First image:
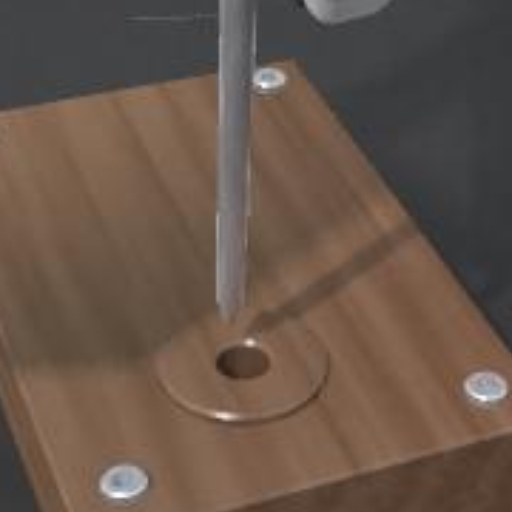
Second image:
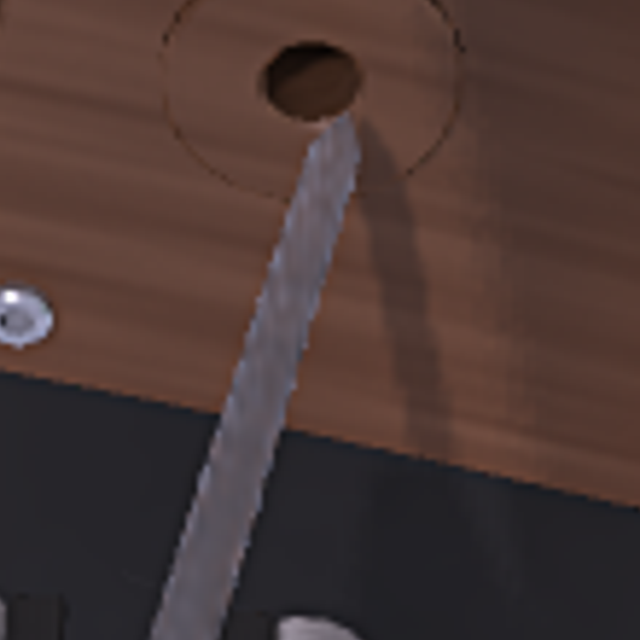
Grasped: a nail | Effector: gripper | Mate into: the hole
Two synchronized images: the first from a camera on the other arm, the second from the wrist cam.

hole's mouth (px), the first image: (243, 359)
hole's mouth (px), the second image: (312, 86)
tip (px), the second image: (347, 115)
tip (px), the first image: (229, 325)
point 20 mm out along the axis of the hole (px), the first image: (232, 179)
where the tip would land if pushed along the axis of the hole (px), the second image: (345, 83)
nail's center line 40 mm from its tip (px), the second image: (192, 613)
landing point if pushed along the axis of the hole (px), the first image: (230, 350)
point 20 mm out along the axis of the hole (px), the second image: (322, 313)

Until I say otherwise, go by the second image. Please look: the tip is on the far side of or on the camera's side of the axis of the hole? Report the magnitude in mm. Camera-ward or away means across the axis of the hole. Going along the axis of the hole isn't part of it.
camera's side, 0.1 mm
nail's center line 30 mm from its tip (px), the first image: (236, 68)

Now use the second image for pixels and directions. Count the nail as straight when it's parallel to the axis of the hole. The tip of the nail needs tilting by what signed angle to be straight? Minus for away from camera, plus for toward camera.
+4°

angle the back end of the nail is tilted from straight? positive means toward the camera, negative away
+4°

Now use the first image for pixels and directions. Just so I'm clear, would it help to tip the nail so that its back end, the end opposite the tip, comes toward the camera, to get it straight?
No
